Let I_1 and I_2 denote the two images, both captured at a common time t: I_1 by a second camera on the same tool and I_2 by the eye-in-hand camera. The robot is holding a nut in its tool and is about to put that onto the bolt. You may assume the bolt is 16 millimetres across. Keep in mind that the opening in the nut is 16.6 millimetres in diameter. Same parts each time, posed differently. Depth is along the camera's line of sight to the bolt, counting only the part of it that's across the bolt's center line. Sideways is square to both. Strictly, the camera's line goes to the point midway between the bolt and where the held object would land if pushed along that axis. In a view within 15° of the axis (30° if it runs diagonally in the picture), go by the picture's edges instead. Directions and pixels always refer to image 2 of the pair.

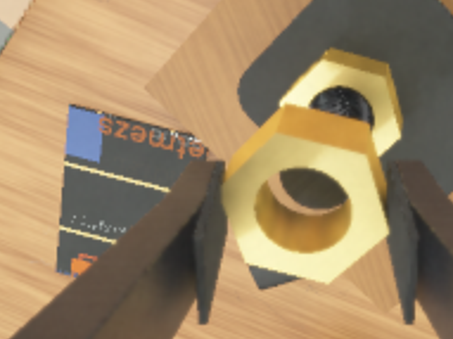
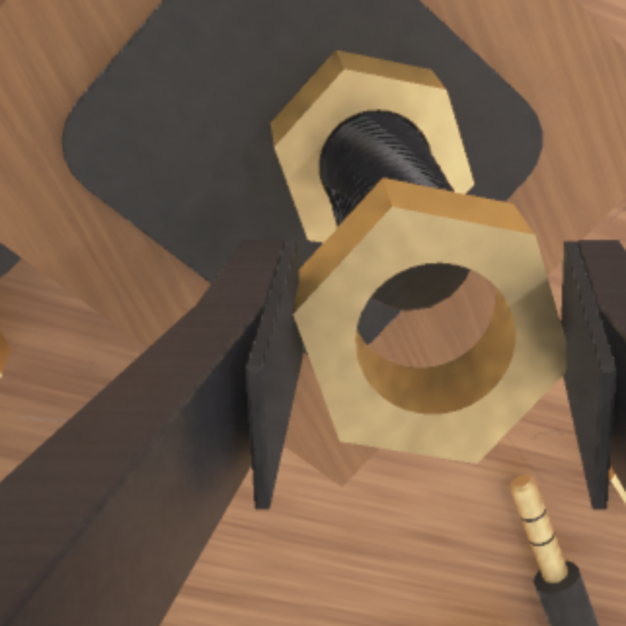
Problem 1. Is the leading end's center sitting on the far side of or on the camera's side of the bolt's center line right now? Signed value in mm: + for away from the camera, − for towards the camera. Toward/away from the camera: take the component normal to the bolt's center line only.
2.7
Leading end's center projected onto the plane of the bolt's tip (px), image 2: [413, 274]
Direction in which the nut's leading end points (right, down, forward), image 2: [-0.10, -0.29, 0.95]

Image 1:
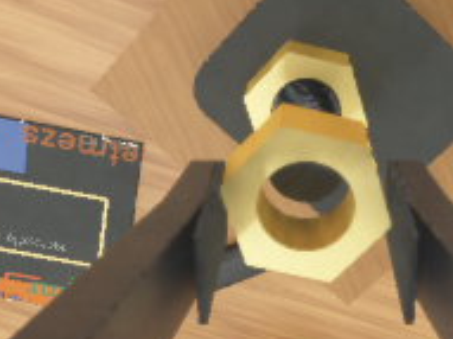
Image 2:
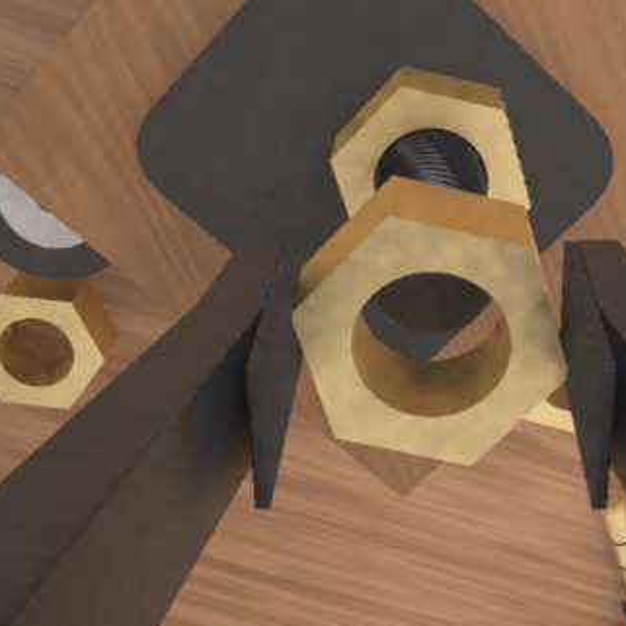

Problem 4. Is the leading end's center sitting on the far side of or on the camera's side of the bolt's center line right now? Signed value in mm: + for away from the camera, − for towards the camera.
0.0
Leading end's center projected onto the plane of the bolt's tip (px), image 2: [431, 276]
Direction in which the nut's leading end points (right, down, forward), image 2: [0.00, -0.38, 0.93]

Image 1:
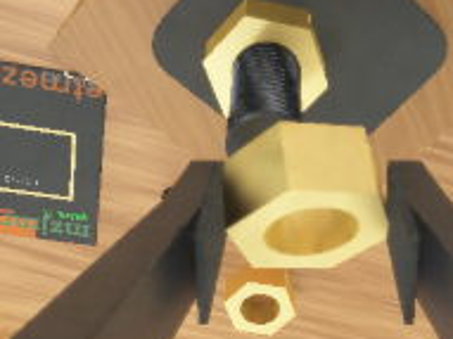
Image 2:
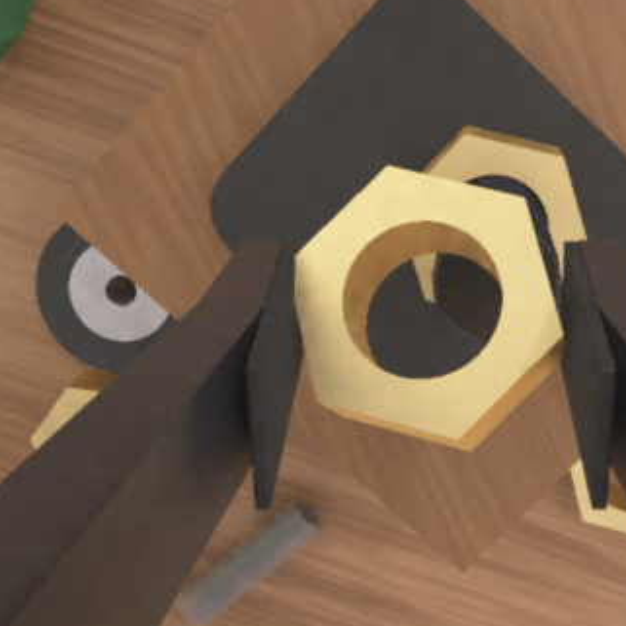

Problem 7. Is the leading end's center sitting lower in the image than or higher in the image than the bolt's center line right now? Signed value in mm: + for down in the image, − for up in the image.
2.4
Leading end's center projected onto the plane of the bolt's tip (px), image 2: [441, 300]
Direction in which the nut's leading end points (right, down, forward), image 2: [0.13, 0.22, 0.97]

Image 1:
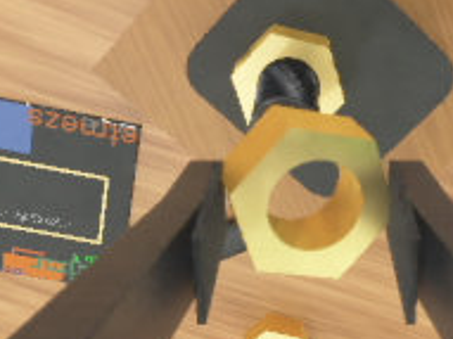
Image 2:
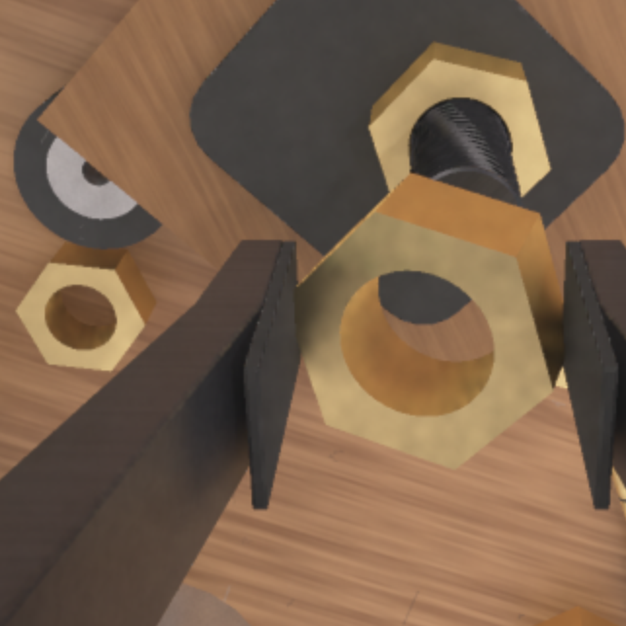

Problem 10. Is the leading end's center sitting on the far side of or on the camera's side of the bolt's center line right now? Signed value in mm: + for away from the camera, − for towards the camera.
-0.6
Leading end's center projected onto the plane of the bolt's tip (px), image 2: [445, 220]
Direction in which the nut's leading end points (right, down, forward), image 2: [0.25, -0.37, 0.89]
